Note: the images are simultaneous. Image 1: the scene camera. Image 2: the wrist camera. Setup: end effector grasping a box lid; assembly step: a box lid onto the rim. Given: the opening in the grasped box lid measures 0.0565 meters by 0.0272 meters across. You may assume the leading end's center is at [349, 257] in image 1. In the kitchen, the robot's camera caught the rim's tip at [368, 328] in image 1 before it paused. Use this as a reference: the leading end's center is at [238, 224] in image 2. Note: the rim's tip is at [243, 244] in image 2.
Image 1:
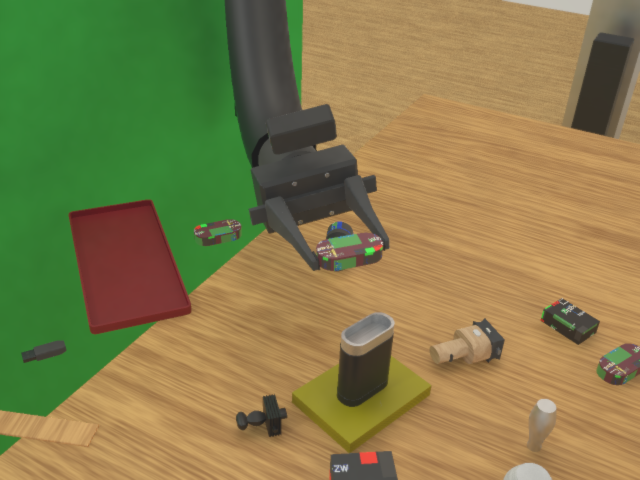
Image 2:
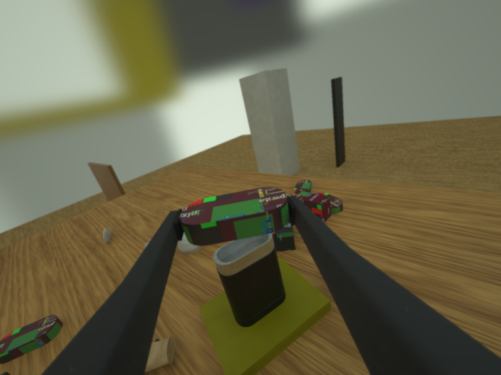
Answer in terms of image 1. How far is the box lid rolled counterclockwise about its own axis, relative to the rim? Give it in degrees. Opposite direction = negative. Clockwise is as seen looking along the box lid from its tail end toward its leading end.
-25
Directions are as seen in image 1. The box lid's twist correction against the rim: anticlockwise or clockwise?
The twist correction is anticlockwise.
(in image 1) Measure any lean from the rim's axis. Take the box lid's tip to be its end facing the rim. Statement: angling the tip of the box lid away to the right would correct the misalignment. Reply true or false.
false
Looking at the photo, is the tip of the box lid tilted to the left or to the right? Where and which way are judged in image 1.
To the right.
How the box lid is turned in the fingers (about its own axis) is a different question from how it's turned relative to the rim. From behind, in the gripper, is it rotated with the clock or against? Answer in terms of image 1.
with
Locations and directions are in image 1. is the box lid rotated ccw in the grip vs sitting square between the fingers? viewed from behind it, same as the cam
no
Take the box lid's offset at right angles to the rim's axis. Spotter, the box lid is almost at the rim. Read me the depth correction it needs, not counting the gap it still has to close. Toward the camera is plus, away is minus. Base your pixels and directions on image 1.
+38 mm
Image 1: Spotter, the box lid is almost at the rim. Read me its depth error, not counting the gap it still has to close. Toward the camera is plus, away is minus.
-38 mm
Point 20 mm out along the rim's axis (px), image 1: [369, 311]
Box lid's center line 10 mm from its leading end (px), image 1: [349, 248]
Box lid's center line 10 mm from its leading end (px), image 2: [234, 209]
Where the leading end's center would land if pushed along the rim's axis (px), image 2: [255, 283]
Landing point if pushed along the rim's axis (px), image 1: [346, 299]
